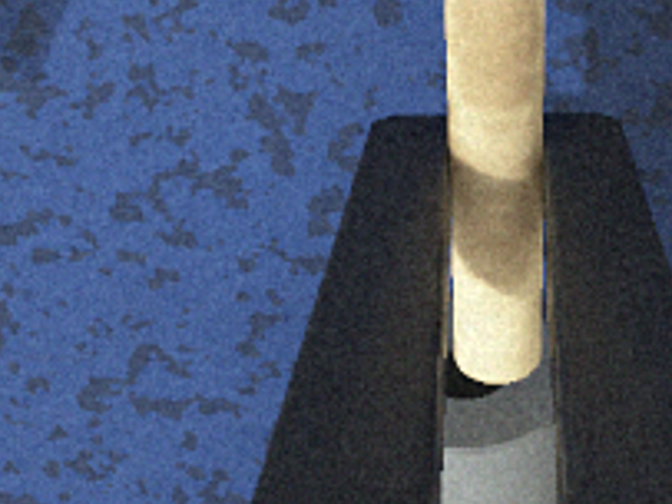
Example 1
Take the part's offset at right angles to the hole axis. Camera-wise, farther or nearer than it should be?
Nearer
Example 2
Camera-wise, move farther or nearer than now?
Farther
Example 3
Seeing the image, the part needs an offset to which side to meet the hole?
The left
